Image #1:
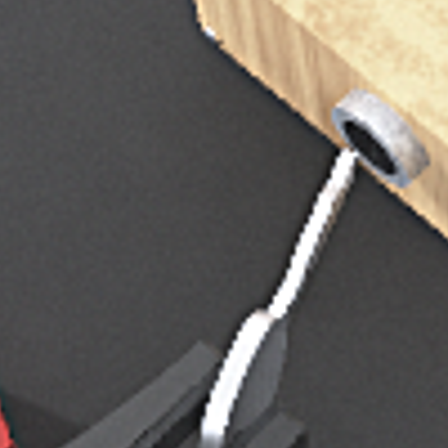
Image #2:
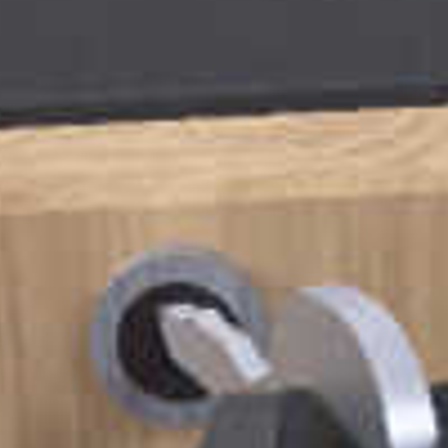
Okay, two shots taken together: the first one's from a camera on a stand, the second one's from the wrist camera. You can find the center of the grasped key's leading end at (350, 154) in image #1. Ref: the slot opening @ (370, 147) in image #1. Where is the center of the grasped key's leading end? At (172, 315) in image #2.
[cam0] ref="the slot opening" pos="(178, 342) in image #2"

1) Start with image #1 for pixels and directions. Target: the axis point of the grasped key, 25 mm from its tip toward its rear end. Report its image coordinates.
(291, 287)

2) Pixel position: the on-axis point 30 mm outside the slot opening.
(240, 272)

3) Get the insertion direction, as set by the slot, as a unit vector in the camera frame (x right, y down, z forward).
[0.67, -0.67, 0.33]

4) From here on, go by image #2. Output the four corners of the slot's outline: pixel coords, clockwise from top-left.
(163, 311), (189, 309), (194, 374), (168, 375)

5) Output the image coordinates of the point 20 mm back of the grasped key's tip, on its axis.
(241, 372)

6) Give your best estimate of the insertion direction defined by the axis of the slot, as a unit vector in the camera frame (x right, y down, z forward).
[0.01, -0.31, 0.95]

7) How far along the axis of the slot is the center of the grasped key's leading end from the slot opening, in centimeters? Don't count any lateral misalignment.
0.42 cm

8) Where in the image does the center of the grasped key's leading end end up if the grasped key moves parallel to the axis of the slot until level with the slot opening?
(175, 303)

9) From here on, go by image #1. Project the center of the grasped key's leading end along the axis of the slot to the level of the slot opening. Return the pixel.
(368, 137)

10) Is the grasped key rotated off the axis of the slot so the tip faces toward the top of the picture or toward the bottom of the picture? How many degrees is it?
21 degrees up

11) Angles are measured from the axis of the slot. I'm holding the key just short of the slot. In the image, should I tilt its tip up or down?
Down

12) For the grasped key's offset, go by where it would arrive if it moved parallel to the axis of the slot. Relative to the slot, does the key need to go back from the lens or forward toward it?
Back from the lens, 3.7 mm.

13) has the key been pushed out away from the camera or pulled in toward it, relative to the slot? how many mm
pulled in toward the camera, 3.7 mm

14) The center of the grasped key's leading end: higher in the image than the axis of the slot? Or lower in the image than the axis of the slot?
Higher

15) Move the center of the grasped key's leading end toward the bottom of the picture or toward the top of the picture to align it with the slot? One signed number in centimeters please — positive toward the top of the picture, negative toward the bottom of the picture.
-0.14

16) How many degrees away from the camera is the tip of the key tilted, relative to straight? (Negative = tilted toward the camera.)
8°
